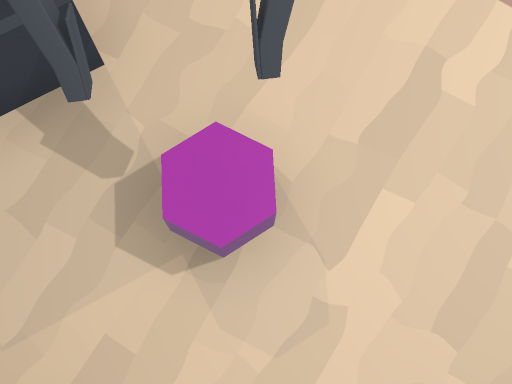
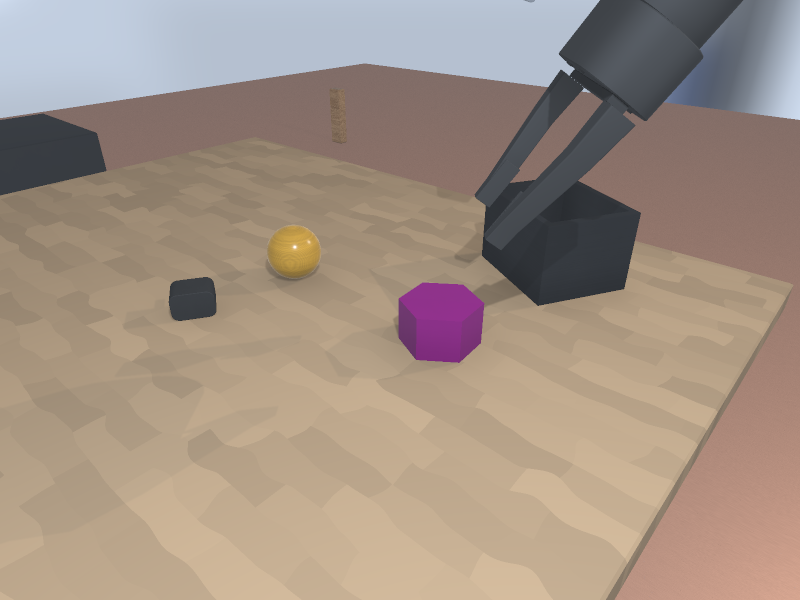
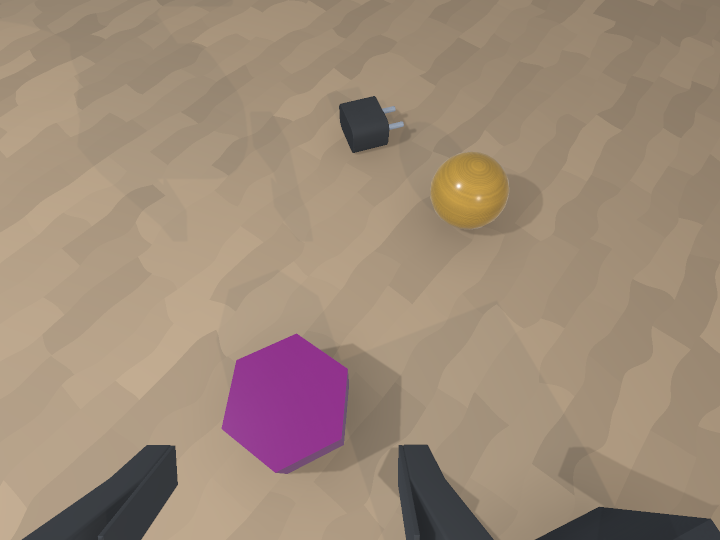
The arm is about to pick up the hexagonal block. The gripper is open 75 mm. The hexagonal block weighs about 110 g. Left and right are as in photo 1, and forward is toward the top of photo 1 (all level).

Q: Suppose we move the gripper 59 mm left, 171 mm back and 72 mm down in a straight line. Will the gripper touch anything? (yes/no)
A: yes
